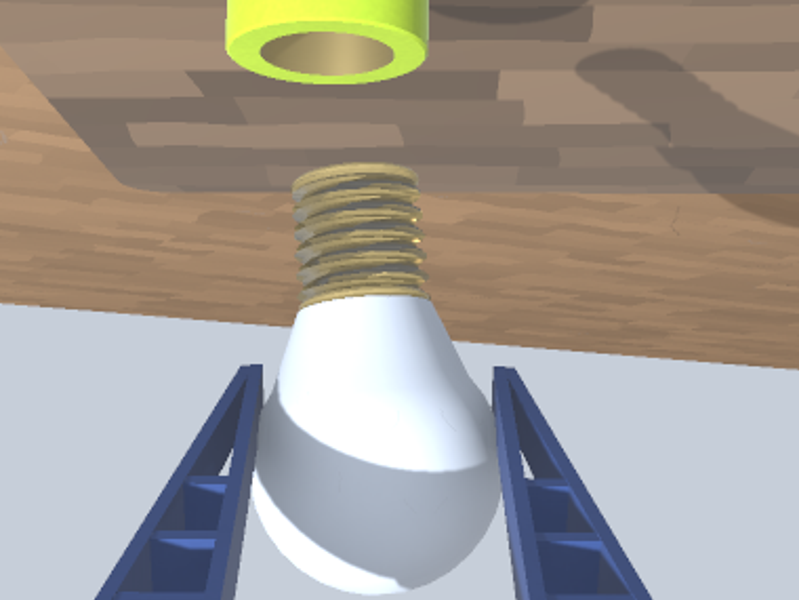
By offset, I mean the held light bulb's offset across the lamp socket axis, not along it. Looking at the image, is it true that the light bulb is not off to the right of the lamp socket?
No
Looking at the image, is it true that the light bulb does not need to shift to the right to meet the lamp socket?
Yes
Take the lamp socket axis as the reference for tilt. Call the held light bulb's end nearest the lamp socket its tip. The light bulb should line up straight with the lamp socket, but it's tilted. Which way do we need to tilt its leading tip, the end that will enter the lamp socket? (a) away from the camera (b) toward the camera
b
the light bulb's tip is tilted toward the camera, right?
no
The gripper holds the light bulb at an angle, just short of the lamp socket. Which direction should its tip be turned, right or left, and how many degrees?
Right, 5 degrees
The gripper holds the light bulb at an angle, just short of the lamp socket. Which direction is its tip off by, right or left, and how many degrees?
Left, 5 degrees
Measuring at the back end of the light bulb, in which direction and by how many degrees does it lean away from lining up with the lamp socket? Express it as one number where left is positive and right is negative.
-5°
